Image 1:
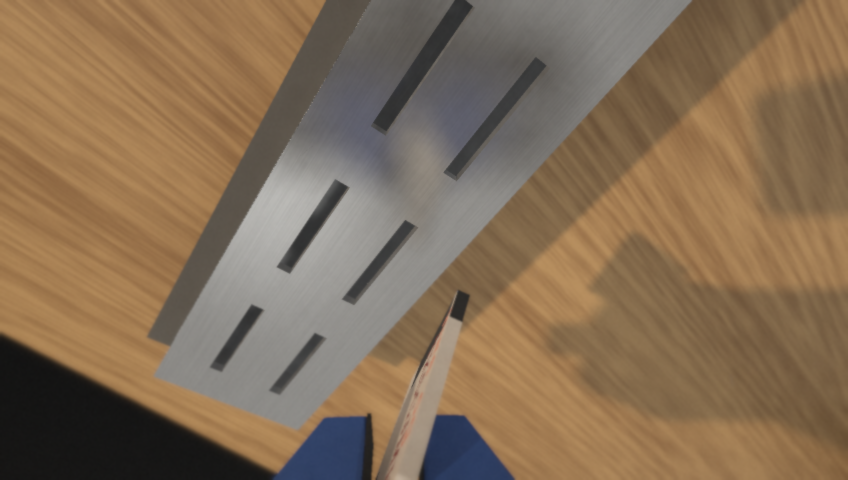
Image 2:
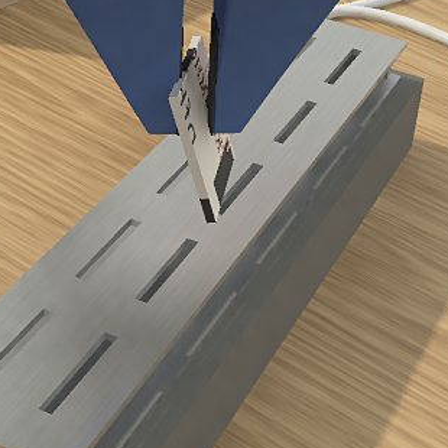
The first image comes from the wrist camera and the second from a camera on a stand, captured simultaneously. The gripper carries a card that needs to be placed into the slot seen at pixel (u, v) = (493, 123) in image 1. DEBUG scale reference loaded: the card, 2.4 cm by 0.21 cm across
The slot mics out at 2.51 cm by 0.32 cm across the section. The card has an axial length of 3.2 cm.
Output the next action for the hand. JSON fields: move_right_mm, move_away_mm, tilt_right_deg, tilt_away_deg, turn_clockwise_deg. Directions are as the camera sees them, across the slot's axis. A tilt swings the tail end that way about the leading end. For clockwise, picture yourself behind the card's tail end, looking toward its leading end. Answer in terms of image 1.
{"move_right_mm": 14.9, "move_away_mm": -27.9, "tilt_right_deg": 15, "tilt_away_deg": 5, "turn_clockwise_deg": 16}
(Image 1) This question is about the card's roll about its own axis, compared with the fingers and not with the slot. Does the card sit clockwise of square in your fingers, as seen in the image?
Yes
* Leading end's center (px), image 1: (438, 340)
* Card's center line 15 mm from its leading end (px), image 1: (415, 410)
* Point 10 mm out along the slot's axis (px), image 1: (501, 147)
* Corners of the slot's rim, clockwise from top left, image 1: (535, 56), (550, 68), (456, 181), (443, 172)
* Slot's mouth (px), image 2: (238, 187)
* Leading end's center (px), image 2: (221, 189)
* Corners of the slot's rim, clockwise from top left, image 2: (253, 162), (263, 166), (221, 215), (210, 211)
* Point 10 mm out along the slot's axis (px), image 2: (240, 156)
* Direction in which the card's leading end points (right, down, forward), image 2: [0.17, 0.75, 0.64]
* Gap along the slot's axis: 22.0 mm
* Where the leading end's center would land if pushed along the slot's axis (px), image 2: (217, 264)
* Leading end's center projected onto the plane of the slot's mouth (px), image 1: (434, 262)
